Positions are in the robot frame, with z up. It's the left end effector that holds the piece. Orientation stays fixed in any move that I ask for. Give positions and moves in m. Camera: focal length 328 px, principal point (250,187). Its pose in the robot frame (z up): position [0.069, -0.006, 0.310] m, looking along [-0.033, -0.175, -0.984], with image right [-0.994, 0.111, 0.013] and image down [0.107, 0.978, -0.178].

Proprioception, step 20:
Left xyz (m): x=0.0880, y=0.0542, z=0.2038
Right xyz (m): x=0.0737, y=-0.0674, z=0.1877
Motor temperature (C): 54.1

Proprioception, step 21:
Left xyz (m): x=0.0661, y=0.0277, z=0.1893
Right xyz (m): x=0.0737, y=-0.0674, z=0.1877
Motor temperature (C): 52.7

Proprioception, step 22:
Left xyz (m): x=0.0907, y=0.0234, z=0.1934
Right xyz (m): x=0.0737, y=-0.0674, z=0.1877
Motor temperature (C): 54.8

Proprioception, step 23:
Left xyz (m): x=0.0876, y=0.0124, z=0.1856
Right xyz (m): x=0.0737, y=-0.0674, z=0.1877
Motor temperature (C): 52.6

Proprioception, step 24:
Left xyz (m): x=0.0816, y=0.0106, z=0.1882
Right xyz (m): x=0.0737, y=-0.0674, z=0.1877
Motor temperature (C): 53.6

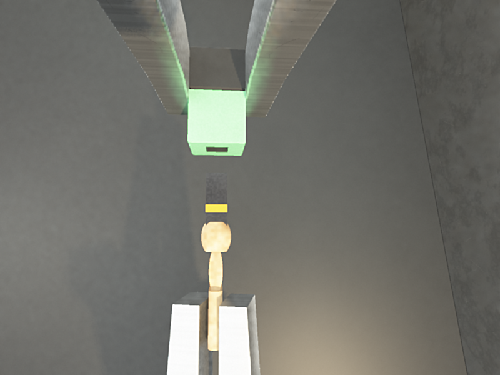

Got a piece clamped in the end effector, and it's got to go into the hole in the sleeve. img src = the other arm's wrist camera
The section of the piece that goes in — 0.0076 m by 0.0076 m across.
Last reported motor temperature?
53.6 C
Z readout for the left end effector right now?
0.1882
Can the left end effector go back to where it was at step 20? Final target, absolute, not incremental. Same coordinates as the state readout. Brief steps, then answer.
Now at x=0.0816, y=0.0106, z=0.1882
Move by x=0.0064, y=0.0436, z=0.0156
x: 0.0816 + 0.0064 = 0.0880
y: 0.0106 + 0.0436 = 0.0542
z: 0.1882 + 0.0156 = 0.2038
=> x=0.0880, y=0.0542, z=0.2038
